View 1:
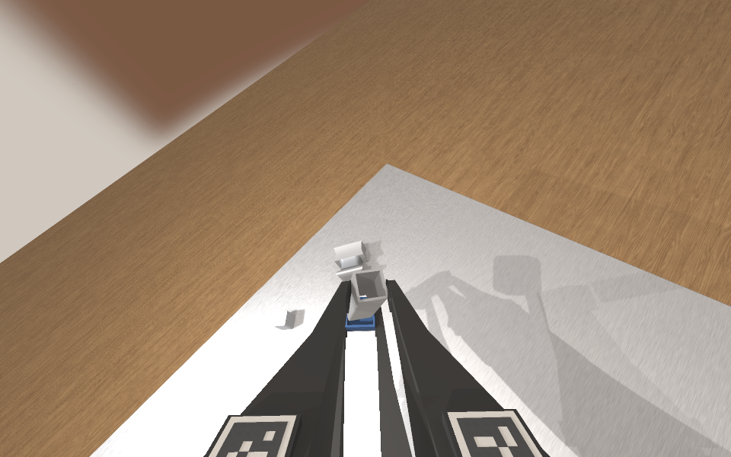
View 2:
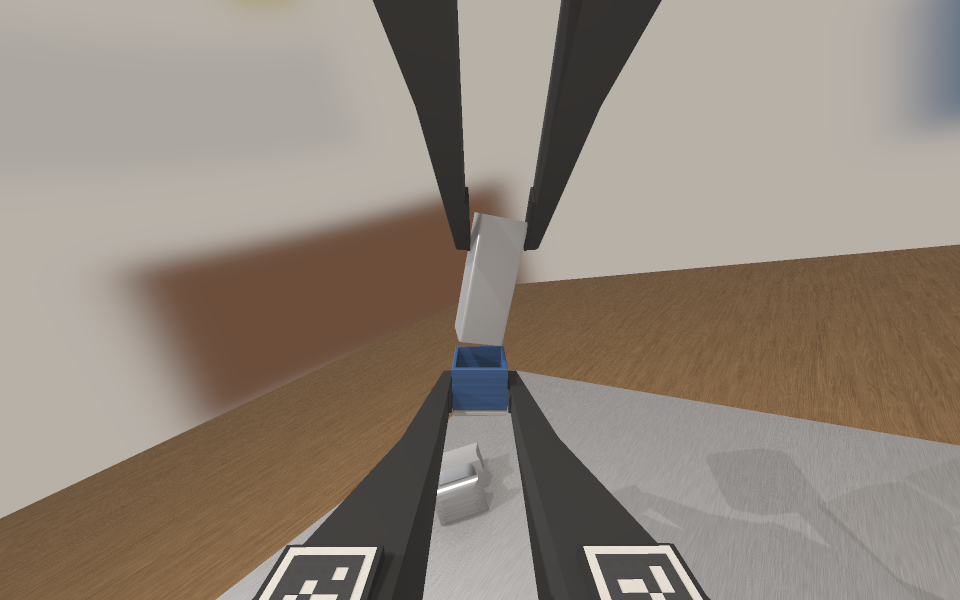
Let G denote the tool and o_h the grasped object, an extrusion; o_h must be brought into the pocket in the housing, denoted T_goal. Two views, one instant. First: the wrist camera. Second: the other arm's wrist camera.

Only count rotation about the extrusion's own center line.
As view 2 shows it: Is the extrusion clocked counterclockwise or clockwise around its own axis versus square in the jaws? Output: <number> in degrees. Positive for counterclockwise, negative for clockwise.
+10
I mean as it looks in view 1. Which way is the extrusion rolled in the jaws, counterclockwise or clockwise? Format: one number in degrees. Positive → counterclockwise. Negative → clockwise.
+10
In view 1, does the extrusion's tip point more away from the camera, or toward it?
Away
